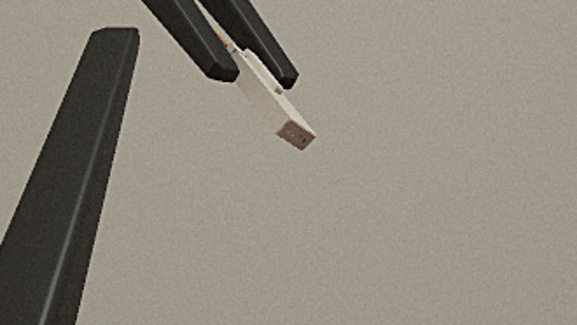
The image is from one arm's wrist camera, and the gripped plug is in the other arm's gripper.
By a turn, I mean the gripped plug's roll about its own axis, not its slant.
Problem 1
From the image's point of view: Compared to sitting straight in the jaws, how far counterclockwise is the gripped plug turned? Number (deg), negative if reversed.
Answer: -20
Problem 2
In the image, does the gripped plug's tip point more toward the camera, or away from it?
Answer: toward
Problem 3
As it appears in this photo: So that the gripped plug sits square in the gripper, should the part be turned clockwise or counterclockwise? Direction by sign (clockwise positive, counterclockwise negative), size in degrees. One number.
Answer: -20
